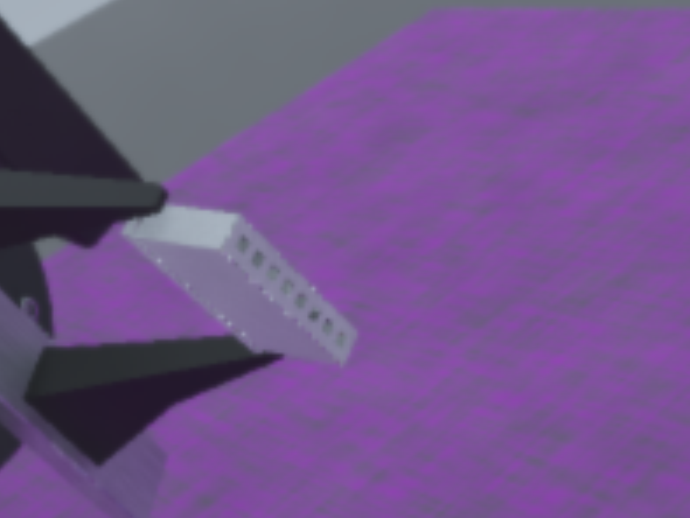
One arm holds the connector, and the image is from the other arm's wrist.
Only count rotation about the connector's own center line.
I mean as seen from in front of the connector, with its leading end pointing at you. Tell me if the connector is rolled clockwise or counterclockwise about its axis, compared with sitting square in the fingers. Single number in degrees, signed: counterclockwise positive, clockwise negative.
5
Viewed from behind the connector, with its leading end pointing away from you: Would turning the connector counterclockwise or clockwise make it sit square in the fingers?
Counterclockwise
